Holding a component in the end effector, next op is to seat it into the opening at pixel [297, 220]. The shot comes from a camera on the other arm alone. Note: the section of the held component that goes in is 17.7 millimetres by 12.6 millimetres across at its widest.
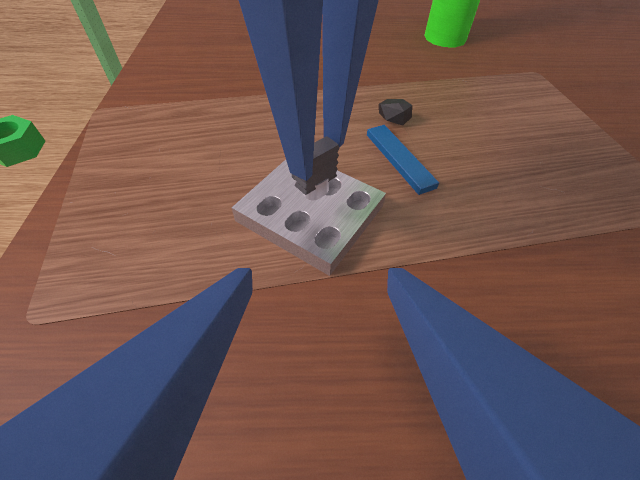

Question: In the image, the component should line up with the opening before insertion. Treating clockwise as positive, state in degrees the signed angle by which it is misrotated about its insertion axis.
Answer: +15°
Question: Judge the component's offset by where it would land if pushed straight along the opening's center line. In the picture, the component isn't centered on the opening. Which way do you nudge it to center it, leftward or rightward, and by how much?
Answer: Leftward, 12.7 mm
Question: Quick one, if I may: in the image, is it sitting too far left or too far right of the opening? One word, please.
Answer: right
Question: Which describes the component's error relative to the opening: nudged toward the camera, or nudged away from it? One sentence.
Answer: It's nudged away from the camera.
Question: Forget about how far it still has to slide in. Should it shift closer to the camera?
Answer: Yes
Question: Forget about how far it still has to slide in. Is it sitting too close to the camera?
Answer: No
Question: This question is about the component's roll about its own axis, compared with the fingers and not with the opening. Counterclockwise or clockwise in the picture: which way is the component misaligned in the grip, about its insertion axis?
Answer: clockwise
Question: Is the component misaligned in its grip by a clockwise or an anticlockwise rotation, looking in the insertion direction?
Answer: Clockwise
